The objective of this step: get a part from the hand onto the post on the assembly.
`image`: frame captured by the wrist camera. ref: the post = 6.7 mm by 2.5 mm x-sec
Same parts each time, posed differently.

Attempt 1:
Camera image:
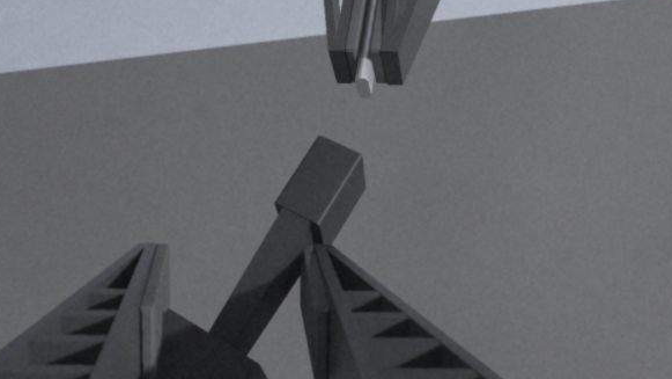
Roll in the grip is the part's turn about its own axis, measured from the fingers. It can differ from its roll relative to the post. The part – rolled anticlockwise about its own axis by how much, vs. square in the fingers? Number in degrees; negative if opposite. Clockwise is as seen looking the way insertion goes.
12
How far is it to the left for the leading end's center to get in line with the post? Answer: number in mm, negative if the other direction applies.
-1
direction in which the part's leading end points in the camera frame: [0.54, -0.76, 0.35]

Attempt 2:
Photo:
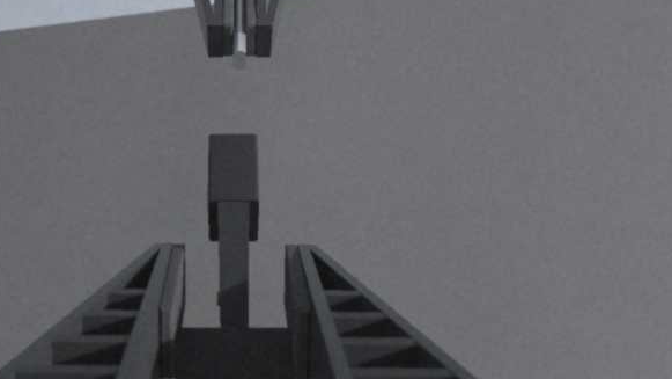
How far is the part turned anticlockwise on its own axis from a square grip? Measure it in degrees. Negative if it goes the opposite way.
0
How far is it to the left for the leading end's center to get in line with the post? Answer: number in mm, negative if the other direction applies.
-1
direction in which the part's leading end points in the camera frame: [0.00, -0.76, 0.65]

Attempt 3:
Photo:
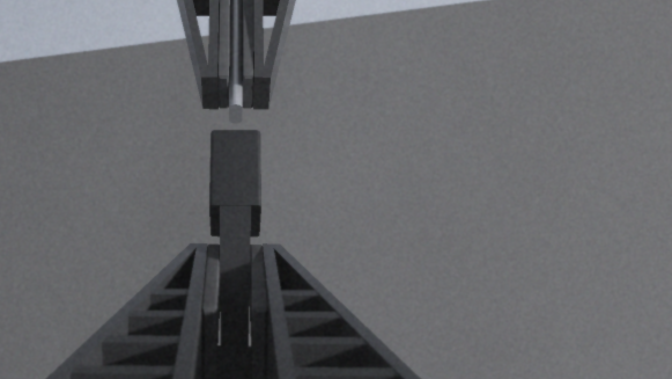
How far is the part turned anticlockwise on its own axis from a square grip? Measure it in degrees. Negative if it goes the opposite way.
0
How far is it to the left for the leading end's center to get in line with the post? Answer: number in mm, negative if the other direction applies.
0
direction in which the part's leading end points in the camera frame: [0.01, -0.85, 0.53]

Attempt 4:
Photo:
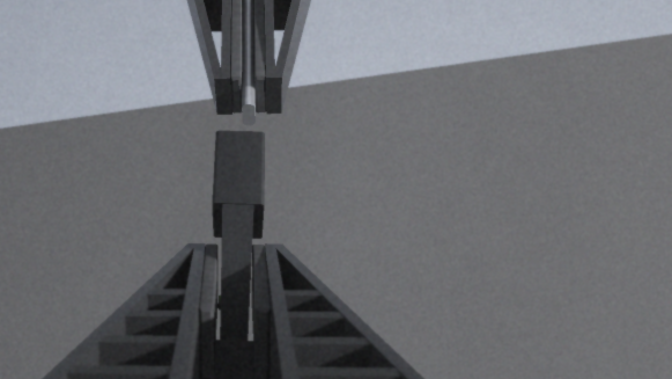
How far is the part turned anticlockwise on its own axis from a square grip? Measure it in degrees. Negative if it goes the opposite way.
0
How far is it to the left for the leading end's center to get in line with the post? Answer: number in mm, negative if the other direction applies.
-2
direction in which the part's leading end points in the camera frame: [0.04, -0.82, 0.57]

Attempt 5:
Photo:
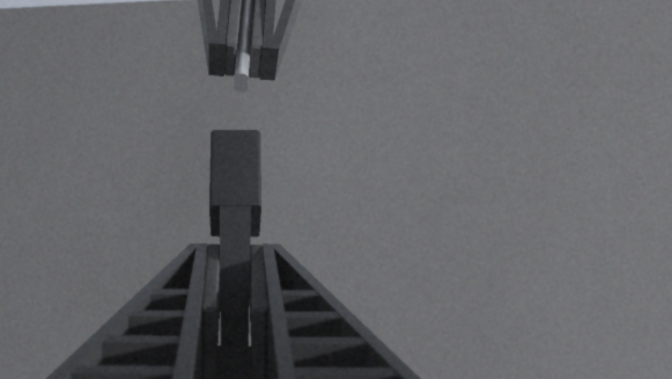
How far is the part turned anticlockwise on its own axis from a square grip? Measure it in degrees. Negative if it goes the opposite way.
0
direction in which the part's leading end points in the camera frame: [0.01, -0.85, 0.53]

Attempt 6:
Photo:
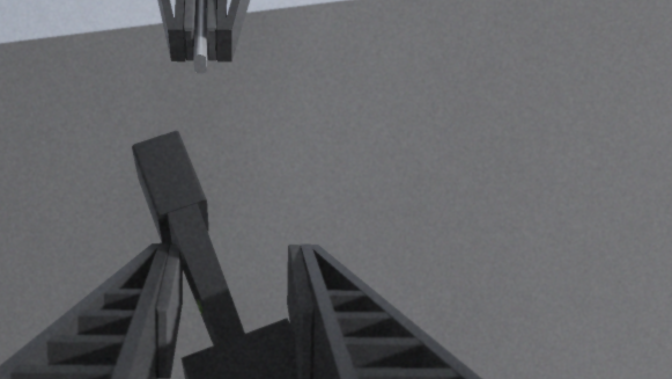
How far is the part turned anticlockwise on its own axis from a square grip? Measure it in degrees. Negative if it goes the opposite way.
0
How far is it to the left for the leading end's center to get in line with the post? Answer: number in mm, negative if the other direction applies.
-7
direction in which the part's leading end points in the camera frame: [-0.35, -0.79, 0.51]

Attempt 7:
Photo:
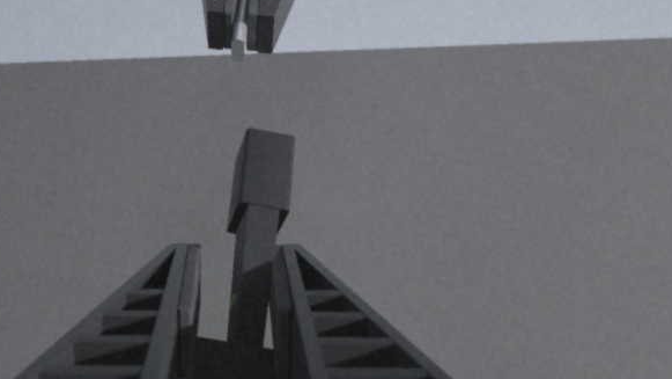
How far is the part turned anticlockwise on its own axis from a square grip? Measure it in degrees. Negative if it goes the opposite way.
-10
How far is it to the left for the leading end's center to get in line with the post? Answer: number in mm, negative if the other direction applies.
7
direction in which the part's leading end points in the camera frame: [0.11, -0.84, 0.53]

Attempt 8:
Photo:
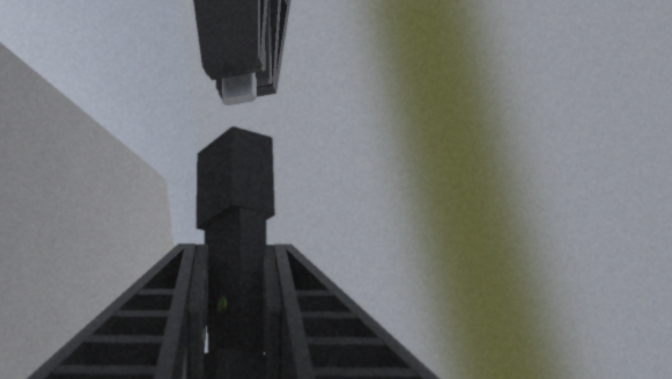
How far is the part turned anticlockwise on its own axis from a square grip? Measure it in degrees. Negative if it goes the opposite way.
-31
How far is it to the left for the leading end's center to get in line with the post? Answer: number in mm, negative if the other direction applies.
-1
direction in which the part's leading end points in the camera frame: [0.00, -0.88, 0.48]
